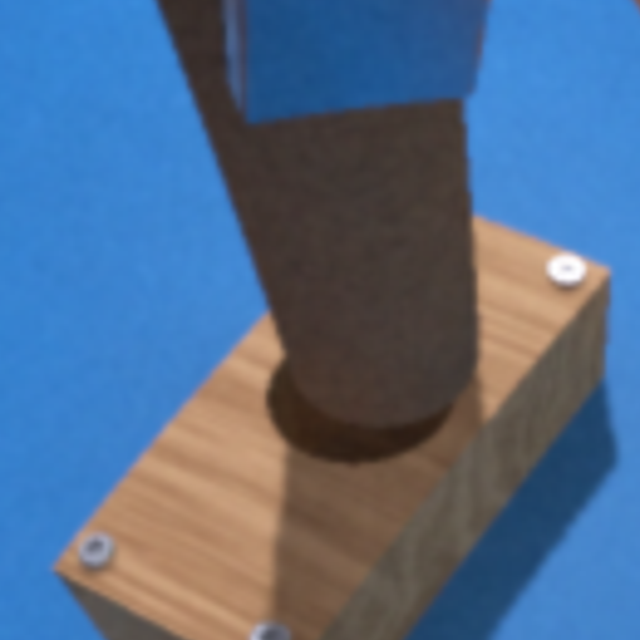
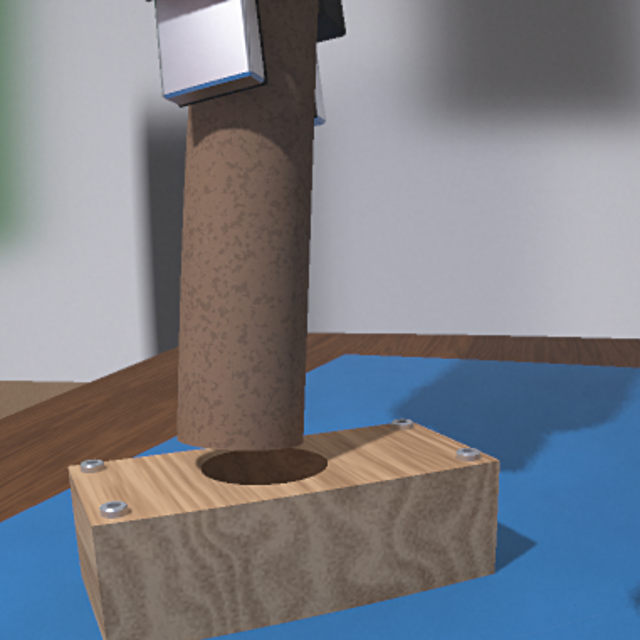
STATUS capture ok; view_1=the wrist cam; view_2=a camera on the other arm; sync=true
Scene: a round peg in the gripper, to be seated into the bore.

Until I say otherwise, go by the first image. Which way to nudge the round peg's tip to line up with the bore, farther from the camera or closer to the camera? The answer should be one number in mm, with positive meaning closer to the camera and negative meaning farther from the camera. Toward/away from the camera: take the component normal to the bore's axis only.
+3
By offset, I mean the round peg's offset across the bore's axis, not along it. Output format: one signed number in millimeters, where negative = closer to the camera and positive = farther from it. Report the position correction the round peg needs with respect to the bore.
-3
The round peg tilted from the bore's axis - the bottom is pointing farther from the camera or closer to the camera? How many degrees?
Farther, 8°
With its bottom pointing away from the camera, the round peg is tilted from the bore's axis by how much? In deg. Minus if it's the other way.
+8
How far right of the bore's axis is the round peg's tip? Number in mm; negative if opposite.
+5
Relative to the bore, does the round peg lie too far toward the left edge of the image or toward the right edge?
It lies too far toward the right edge.
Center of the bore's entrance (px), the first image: [361, 389]
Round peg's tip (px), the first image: [383, 347]
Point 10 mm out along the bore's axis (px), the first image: [352, 350]
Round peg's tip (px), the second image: [240, 439]
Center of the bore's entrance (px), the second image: [264, 464]
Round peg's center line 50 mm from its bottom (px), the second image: [246, 224]
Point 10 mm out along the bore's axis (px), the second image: [262, 423]
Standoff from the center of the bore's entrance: 6 mm
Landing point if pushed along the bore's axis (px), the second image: [241, 465]
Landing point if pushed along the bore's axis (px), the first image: [387, 372]
